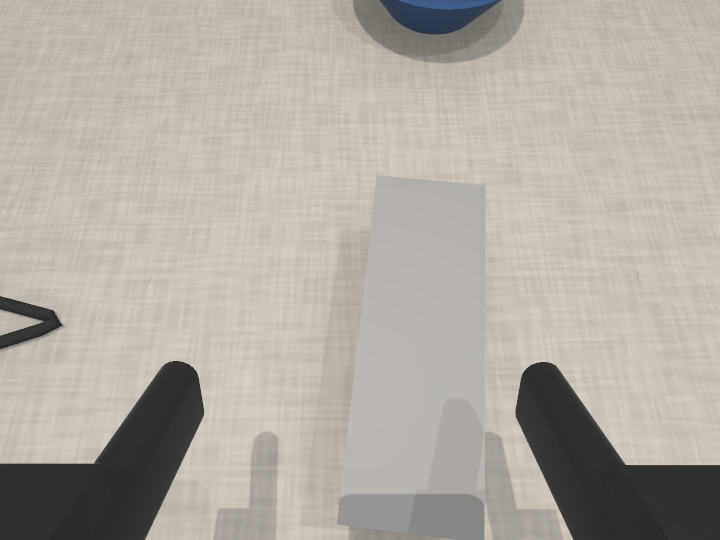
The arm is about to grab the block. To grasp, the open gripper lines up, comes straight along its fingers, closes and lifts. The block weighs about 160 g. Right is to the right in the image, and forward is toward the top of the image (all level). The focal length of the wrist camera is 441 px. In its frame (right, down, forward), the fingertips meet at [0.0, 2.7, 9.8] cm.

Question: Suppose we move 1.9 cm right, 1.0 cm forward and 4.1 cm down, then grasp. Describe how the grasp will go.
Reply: It's held firmly, and lifts cleanly.

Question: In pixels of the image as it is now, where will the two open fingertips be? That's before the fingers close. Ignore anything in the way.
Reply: [310, 374] and [529, 374]
